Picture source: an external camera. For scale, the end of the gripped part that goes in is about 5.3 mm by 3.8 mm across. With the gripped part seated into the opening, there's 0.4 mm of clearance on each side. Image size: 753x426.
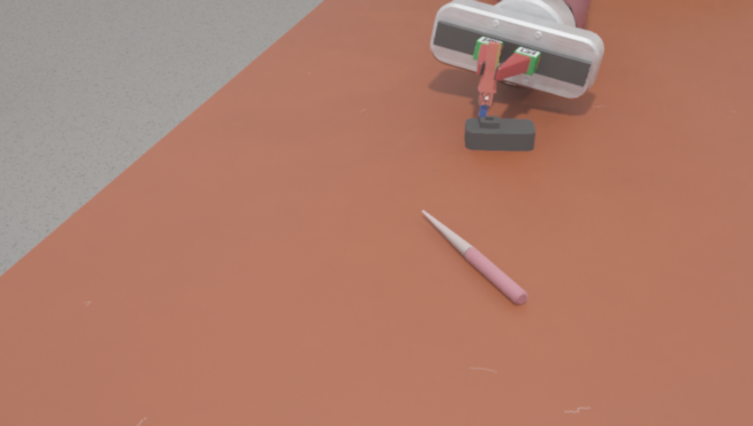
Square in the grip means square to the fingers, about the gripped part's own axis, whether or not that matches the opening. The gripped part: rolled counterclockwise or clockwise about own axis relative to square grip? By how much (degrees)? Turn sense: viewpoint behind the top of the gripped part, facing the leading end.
Hard to tell from this view: probably between 3° counterclockwise and 67° counterclockwise. A closer look or another angle would help.
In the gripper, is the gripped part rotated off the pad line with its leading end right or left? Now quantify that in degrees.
3° right
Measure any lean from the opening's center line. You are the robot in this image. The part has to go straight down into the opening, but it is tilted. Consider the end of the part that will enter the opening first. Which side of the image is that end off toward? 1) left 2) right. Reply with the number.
1
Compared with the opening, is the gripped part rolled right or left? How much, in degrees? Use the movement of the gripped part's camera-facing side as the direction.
Can't tell exactly from this view: somewhere between 50° left and 14° right. I'd look again from closer, or from another side.
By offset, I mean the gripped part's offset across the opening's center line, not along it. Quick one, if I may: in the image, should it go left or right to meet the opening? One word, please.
right
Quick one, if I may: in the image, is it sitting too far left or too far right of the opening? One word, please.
left
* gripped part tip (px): (482, 116)
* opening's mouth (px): (489, 118)
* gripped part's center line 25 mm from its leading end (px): (488, 83)
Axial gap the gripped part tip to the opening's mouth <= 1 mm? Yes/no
yes
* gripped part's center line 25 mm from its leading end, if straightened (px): (484, 83)
